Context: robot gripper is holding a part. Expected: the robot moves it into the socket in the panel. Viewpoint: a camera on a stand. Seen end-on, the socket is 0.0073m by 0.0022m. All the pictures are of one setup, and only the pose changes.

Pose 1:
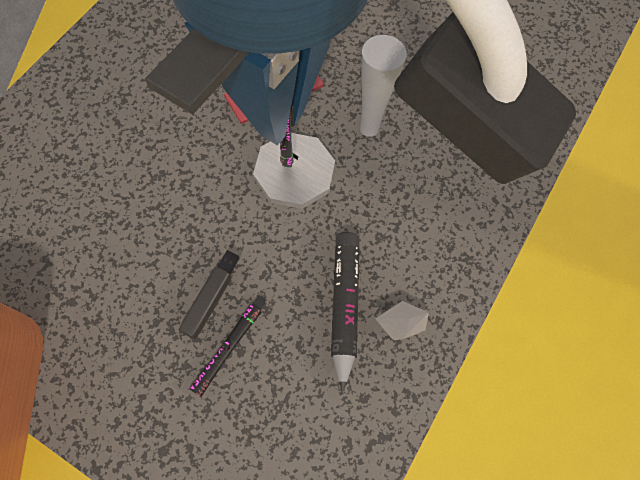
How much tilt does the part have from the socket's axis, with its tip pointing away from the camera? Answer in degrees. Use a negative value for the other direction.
0.0

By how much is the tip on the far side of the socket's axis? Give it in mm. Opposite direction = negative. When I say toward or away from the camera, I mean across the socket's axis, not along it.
-7.7

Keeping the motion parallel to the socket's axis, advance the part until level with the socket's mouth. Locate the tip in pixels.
(287, 166)

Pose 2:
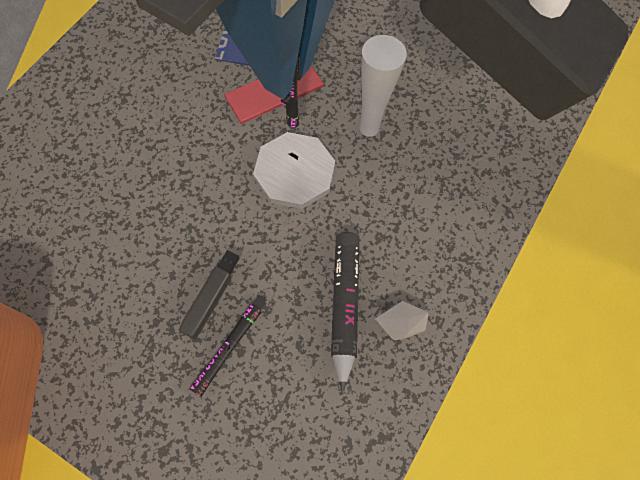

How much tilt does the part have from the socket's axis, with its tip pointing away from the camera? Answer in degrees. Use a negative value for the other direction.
0.0

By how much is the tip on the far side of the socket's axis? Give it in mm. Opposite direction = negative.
0.0

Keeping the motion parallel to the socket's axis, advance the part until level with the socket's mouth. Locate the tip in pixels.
(293, 155)

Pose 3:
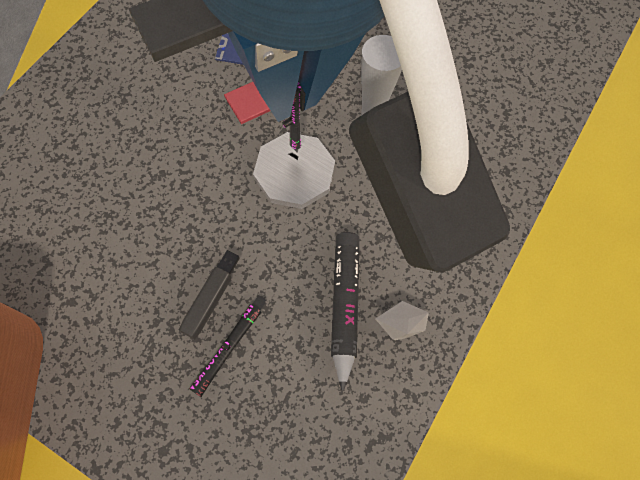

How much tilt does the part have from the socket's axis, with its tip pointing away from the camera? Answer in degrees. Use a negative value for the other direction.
0.0

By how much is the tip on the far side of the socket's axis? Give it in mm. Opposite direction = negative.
-1.1

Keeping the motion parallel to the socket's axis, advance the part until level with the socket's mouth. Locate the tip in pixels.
(295, 157)

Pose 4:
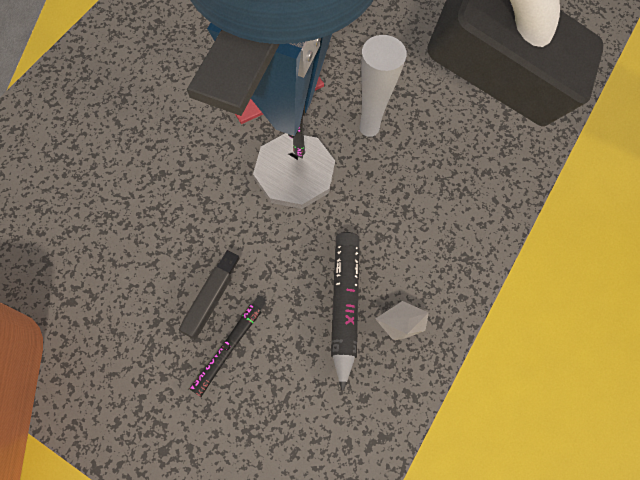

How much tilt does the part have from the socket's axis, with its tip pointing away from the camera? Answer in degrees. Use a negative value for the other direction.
0.8

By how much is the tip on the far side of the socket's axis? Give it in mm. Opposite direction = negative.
-1.7

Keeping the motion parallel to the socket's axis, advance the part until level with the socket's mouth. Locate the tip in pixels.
(299, 157)
